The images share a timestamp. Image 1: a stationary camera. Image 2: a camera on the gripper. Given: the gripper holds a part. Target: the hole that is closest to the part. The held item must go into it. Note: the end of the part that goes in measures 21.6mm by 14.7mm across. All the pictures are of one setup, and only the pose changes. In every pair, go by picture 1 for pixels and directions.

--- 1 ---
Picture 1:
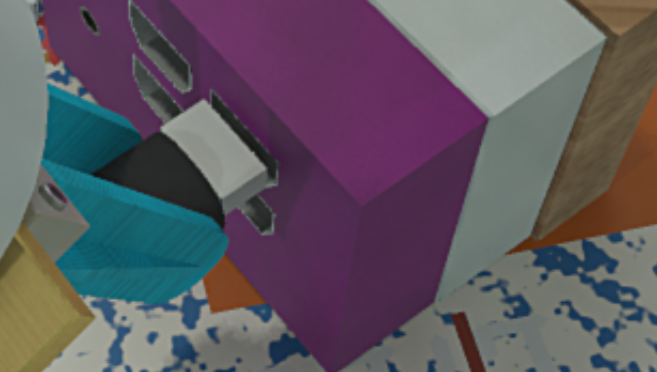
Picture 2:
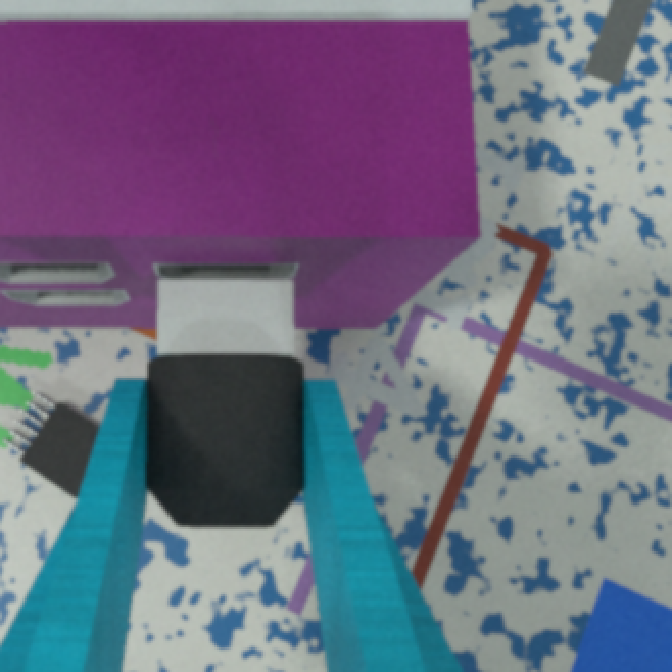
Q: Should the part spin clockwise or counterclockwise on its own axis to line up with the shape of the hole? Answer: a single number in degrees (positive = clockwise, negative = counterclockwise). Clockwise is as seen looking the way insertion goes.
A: 0

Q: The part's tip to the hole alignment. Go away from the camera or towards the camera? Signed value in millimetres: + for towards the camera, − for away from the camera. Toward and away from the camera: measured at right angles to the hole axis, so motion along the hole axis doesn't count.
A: 0

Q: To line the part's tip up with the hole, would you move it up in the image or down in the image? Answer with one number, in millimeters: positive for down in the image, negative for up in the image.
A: 0
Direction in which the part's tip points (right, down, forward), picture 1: [0.82, -0.51, 0.25]
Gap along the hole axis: 2 mm

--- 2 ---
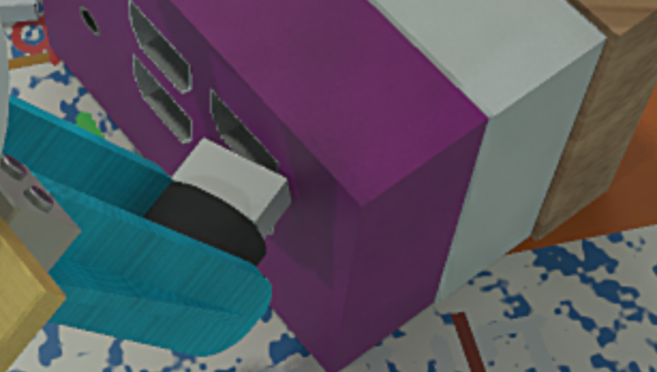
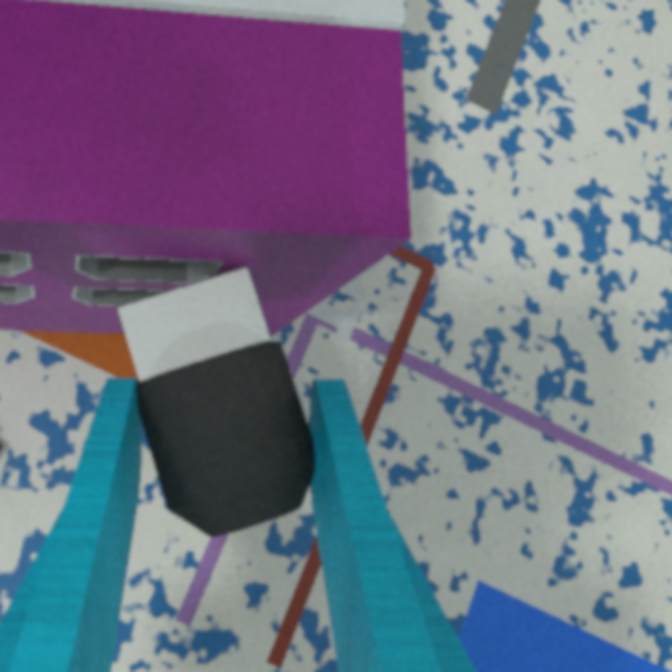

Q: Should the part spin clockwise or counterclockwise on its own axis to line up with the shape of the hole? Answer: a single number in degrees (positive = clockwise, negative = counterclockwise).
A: 10

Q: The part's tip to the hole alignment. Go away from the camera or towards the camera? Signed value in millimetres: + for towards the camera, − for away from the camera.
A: -1

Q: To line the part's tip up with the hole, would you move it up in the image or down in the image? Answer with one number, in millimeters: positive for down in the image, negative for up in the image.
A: -7
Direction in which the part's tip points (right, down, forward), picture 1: [0.61, -0.69, 0.39]
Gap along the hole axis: 3 mm

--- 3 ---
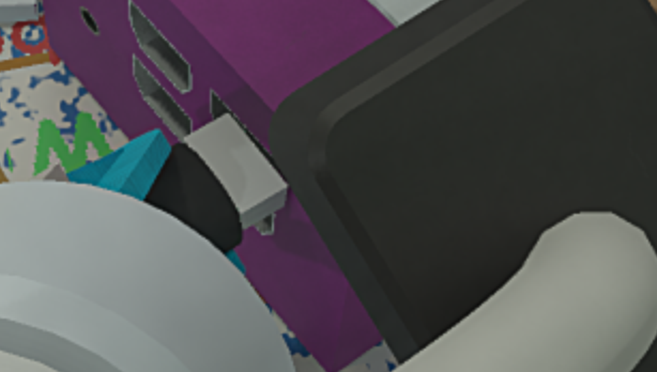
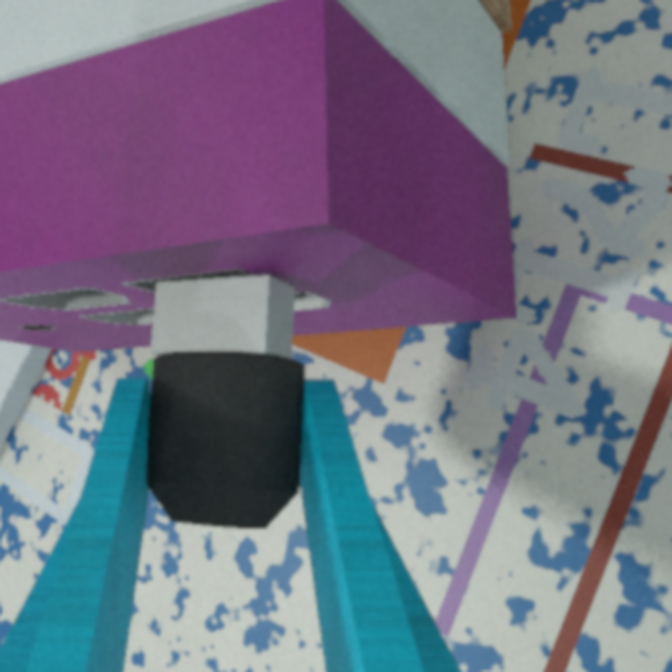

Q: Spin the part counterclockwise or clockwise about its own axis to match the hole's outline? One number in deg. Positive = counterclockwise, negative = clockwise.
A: 1

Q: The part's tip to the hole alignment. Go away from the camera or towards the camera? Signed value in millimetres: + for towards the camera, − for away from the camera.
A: -2

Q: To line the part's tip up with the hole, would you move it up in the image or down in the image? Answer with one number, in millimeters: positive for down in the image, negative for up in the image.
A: -5
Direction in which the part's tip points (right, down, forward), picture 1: [0.85, -0.45, 0.27]
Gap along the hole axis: 1 mm
